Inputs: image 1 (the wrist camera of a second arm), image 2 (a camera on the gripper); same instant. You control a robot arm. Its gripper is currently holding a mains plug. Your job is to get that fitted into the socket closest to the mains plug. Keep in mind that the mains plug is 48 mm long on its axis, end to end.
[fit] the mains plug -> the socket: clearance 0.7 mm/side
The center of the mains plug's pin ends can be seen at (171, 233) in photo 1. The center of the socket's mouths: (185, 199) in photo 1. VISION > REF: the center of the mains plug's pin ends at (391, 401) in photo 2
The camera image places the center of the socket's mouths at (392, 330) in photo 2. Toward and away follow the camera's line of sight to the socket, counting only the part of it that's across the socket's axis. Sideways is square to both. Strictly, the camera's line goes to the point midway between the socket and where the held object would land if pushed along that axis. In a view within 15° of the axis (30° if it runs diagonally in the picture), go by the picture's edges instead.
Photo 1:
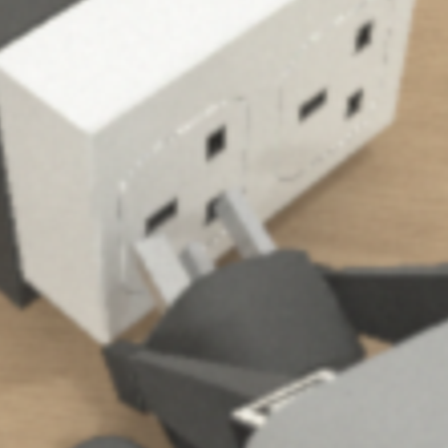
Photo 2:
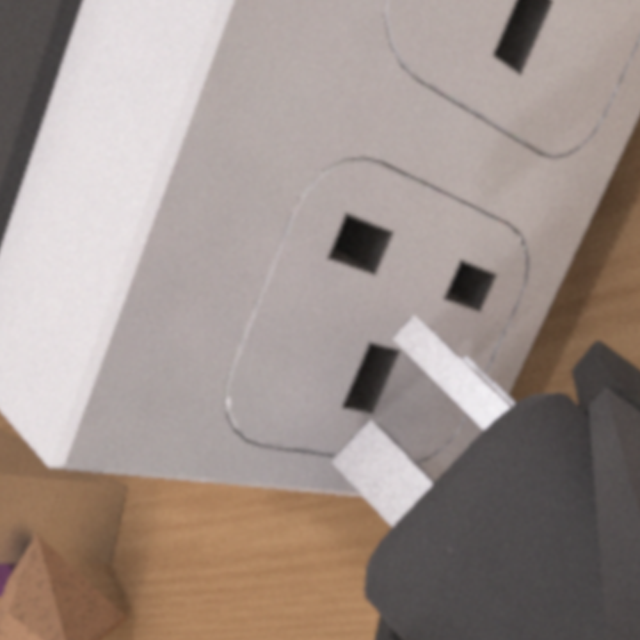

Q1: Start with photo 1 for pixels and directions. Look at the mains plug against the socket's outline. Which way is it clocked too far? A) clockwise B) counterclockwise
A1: A
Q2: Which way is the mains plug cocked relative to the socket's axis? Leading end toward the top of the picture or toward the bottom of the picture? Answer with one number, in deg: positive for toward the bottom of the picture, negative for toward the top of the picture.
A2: -21
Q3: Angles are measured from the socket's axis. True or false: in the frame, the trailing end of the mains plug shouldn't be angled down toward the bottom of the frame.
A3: True
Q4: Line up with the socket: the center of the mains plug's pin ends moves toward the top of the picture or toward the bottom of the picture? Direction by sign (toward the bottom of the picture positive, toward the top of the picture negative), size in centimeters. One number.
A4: -0.79
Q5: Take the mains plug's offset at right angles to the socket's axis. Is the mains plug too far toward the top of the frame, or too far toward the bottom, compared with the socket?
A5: Too far toward the bottom
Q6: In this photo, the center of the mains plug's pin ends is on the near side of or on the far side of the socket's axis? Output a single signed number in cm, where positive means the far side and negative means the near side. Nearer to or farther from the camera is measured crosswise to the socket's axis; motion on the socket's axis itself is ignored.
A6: -0.39
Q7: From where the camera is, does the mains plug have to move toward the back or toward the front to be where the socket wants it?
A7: back
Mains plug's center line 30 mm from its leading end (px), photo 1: (237, 347)
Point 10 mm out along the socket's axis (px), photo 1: (217, 223)
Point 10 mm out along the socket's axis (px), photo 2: (437, 359)
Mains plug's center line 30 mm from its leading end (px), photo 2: (540, 553)
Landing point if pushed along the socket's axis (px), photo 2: (371, 387)
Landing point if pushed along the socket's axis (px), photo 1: (157, 222)
